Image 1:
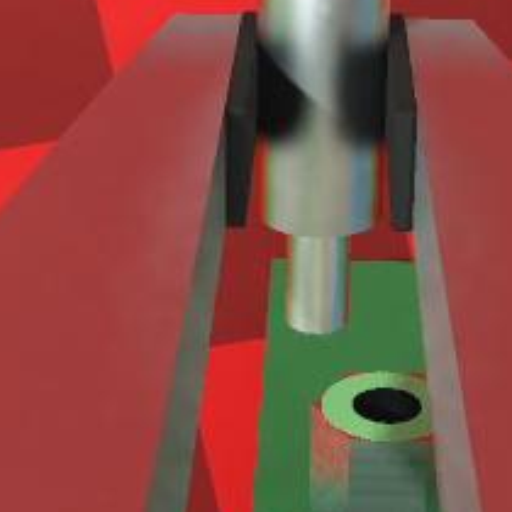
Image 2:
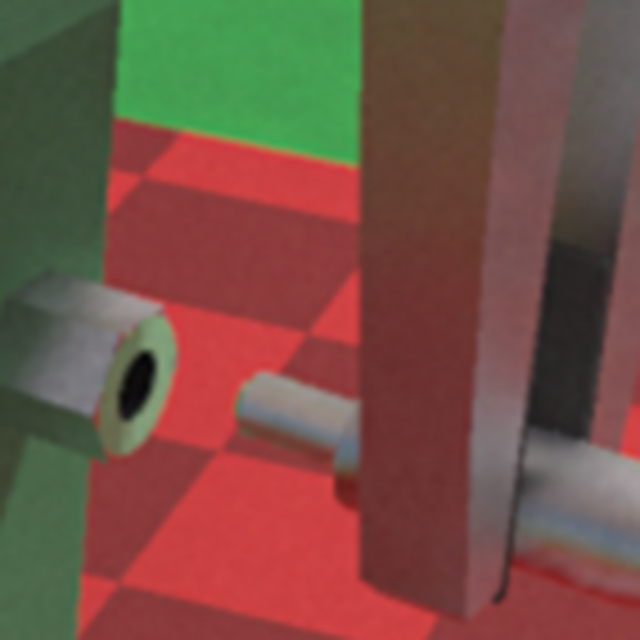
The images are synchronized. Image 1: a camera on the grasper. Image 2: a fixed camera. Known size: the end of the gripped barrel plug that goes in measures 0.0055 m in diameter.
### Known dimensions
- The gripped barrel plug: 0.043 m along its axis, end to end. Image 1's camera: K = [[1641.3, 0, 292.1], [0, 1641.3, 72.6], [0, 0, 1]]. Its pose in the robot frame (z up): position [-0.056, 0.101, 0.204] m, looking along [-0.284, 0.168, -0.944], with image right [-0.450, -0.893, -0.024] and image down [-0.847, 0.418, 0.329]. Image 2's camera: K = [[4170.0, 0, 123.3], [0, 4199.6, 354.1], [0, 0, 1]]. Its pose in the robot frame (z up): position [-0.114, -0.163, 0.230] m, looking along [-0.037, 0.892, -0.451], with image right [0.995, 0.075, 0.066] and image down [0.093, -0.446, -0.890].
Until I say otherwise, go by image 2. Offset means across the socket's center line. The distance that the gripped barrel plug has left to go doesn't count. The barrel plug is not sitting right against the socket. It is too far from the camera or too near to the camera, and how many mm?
Too far from the camera, by 6.3 mm.
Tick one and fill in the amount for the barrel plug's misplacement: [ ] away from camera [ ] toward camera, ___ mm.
Away from camera, 6.3 mm
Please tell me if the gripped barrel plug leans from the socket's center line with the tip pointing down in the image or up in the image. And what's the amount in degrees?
0°
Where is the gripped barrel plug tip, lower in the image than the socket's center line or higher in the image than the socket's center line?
Higher
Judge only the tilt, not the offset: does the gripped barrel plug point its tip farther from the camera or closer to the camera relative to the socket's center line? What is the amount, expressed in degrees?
0°
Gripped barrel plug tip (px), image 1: (316, 326)
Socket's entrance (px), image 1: (386, 405)
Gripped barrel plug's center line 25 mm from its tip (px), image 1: (322, 53)
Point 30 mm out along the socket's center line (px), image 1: (398, 80)
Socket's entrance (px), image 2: (136, 385)
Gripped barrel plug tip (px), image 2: (245, 401)
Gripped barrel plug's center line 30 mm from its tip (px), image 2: (583, 517)
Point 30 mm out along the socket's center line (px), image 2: (472, 501)
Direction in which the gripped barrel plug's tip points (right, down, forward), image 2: [-0.85, -0.29, 0.44]
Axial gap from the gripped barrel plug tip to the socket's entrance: 6.5 mm
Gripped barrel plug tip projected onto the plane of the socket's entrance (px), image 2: (175, 377)
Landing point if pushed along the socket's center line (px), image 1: (315, 393)
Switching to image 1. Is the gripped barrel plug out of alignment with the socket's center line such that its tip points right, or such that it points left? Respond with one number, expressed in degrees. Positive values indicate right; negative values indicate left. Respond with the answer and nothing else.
0
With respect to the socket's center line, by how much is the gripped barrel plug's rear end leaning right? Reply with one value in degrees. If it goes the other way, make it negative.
0
